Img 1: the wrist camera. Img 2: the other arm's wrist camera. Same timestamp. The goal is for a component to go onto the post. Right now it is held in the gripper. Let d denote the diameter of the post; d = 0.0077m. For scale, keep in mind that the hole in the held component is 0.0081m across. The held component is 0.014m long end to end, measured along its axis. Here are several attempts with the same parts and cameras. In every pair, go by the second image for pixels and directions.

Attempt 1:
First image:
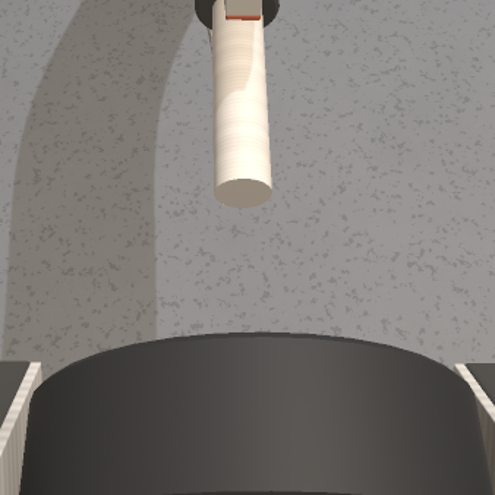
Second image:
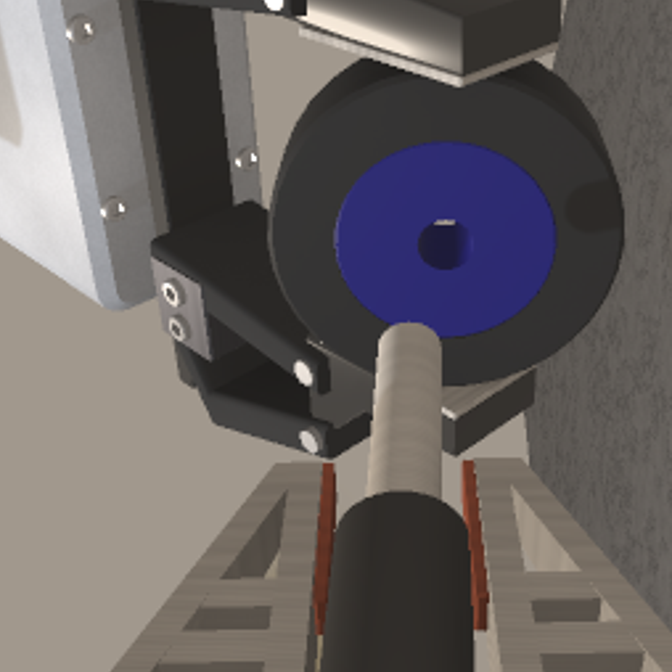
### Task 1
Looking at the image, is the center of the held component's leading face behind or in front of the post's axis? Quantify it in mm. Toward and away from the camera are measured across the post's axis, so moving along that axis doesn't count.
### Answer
0 mm
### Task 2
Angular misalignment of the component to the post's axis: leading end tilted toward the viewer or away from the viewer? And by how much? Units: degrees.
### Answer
0°

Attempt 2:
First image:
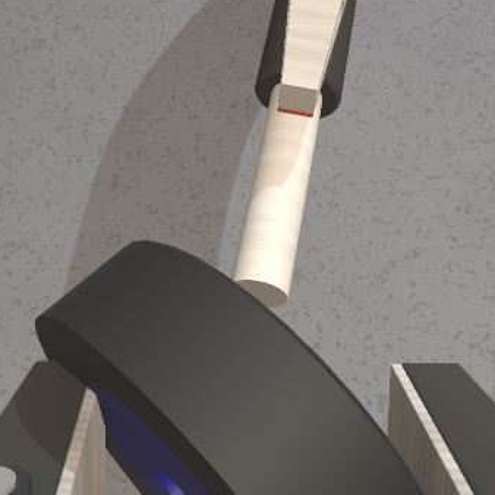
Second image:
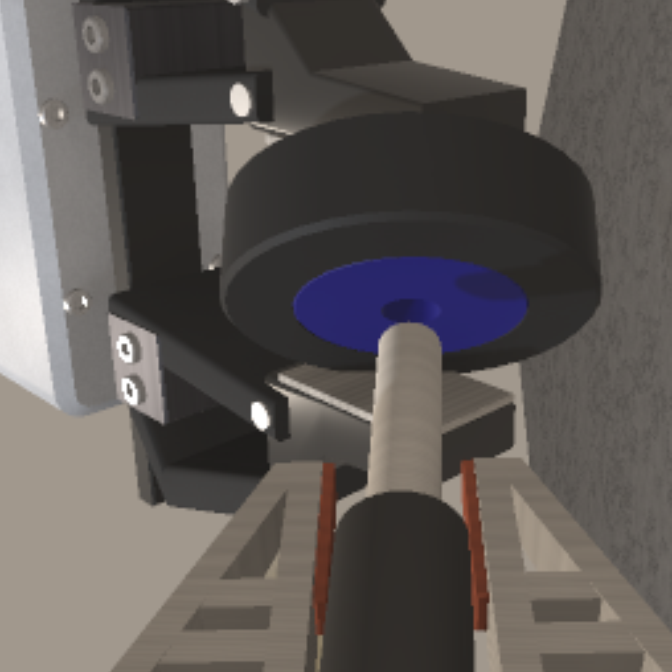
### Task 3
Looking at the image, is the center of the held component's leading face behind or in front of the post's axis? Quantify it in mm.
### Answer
Behind, 4 mm
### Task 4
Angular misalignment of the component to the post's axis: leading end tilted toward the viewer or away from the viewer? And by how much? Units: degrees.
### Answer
Away, 34°

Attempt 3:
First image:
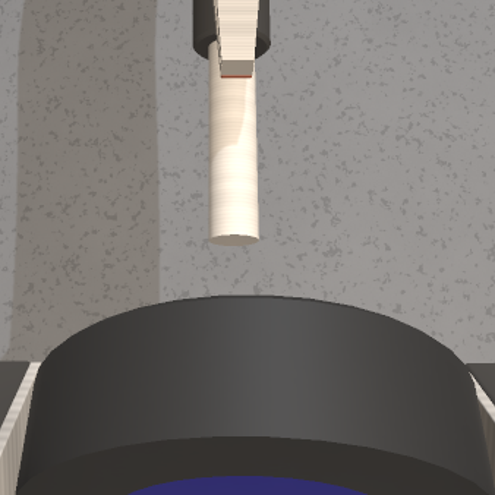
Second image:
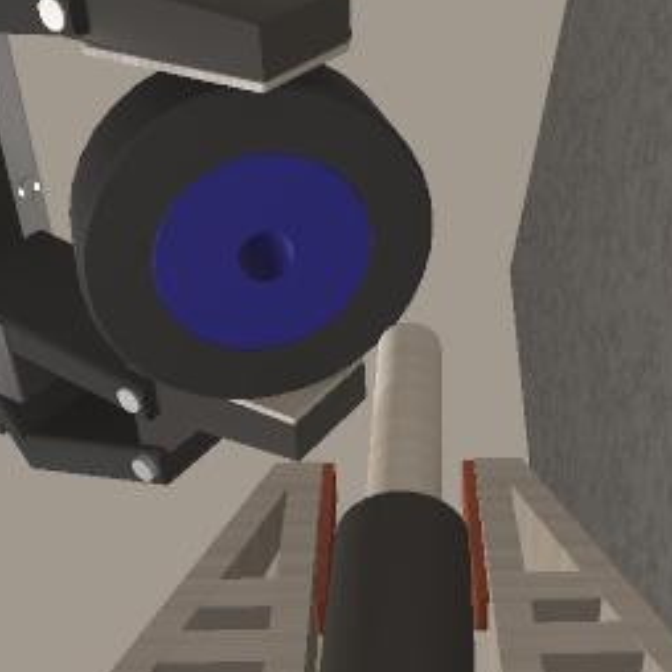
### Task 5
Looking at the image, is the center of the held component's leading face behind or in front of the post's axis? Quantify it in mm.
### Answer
Behind, 5 mm

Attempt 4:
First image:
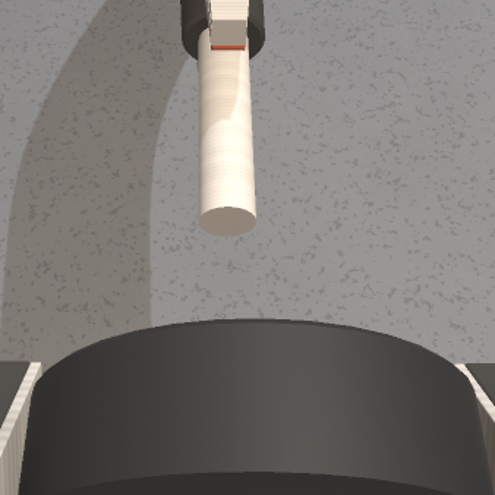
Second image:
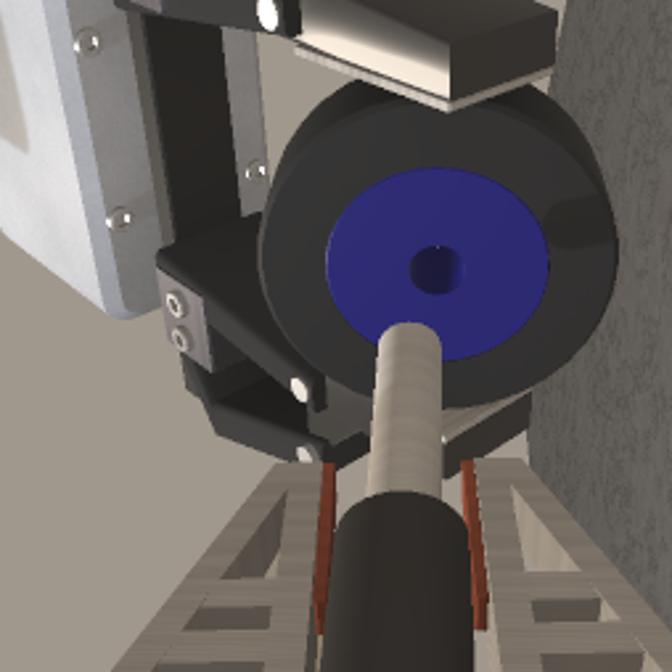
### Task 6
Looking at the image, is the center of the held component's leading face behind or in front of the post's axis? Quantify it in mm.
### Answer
Behind, 2 mm
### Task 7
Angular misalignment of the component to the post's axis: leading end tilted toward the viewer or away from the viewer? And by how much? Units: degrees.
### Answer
Away, 1°
